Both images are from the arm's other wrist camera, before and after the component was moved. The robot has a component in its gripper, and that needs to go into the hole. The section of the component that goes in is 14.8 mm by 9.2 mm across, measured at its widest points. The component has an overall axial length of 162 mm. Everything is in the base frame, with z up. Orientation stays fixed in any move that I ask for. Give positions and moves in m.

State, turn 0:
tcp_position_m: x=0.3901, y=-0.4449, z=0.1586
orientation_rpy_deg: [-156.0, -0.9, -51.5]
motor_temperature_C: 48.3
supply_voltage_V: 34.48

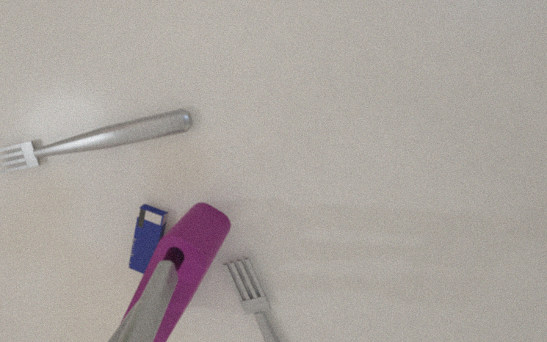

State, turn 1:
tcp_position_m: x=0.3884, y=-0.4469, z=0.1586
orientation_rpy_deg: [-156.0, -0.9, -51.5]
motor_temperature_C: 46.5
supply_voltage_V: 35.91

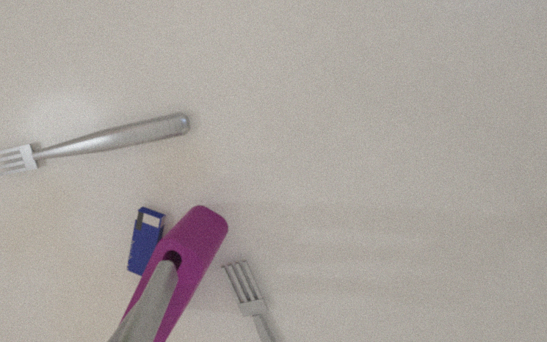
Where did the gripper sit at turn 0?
x=0.3901, y=-0.4449, z=0.1586
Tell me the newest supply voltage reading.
35.91 V
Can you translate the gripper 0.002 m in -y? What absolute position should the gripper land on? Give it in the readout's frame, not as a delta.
x=0.3884, y=-0.4489, z=0.1586
